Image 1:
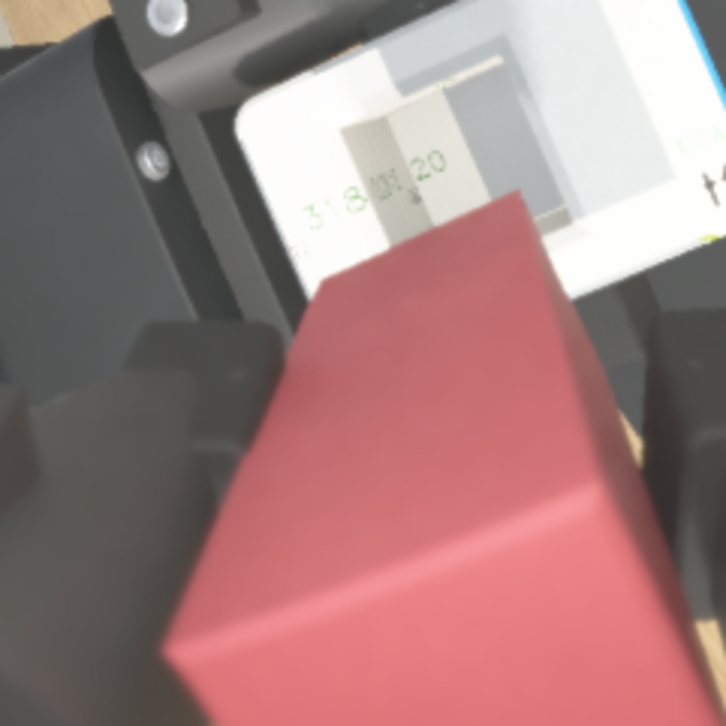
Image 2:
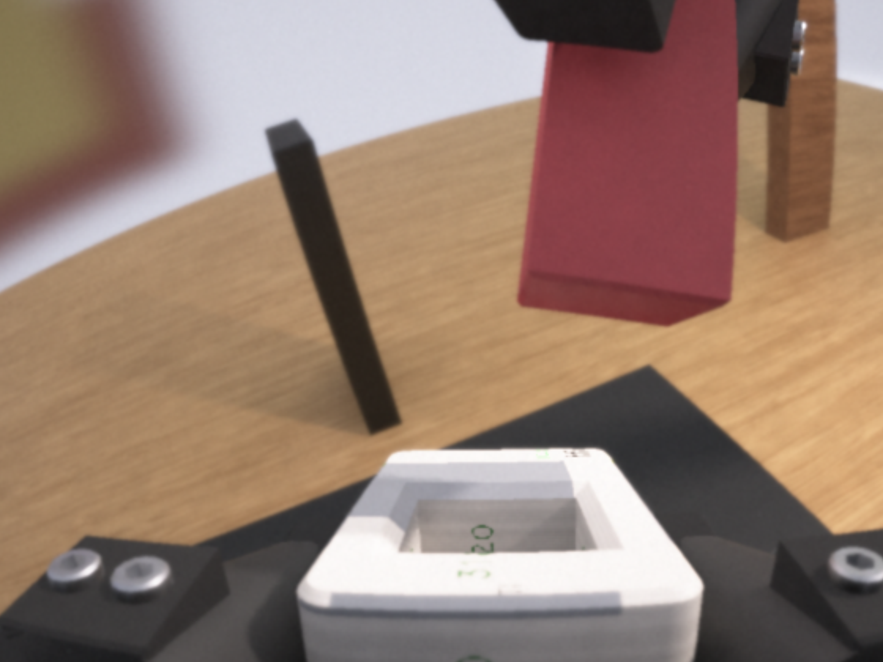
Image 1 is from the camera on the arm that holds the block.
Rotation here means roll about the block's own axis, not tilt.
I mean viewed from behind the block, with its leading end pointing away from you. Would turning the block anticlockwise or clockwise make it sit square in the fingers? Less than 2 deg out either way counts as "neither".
clockwise

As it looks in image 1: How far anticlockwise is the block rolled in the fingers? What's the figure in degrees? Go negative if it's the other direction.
+24

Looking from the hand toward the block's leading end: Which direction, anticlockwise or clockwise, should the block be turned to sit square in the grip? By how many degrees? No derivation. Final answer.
clockwise, 24 deg

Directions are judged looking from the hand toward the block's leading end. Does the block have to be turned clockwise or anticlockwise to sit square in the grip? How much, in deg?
clockwise, 24 deg
